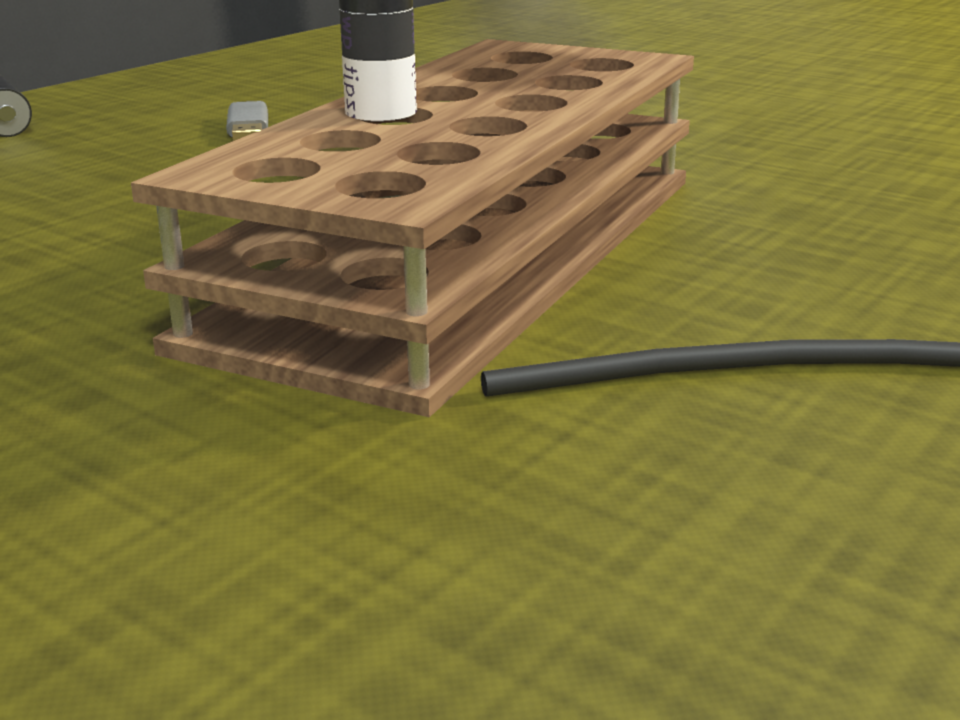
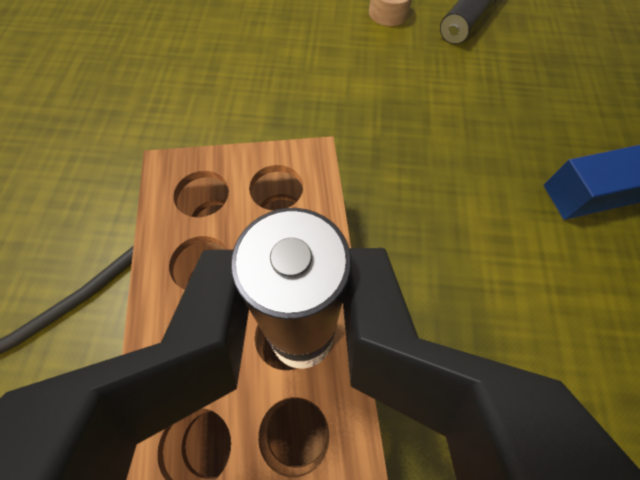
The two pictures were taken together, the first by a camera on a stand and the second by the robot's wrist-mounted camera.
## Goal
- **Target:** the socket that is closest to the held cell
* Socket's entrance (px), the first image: (395, 115)
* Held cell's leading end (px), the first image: (381, 112)
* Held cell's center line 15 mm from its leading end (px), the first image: (378, 61)
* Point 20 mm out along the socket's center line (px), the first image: (392, 46)
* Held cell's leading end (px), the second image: (302, 336)
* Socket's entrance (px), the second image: (287, 336)
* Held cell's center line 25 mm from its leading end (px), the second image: (299, 319)
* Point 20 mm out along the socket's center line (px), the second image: (282, 323)
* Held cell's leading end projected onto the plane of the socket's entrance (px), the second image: (302, 336)
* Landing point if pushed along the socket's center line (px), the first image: (381, 113)
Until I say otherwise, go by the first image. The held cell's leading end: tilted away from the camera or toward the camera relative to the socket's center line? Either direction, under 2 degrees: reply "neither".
neither
